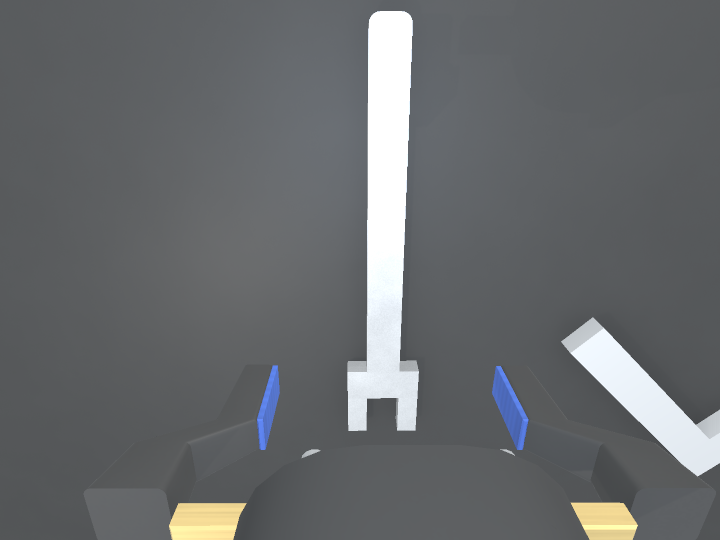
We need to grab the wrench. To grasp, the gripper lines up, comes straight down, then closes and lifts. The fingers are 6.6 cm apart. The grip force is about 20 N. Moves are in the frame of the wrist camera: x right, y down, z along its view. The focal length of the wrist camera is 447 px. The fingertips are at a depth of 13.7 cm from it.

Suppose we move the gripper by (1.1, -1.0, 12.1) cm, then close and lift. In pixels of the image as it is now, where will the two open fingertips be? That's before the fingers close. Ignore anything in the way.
(335, 310) and (449, 310)

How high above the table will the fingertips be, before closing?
2.3 cm

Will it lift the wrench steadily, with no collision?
No.

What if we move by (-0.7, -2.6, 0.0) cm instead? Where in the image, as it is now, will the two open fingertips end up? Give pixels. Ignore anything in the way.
(256, 295) and (471, 296)

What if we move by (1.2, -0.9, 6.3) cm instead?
(330, 325) and (477, 325)

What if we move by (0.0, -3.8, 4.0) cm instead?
(297, 259) and (463, 260)

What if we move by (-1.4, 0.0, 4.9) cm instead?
(267, 350) and (425, 350)

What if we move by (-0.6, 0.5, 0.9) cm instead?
(265, 387) and (466, 388)

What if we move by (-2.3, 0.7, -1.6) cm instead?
(181, 420) and (425, 420)

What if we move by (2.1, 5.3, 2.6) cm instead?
(349, 506) and (529, 505)
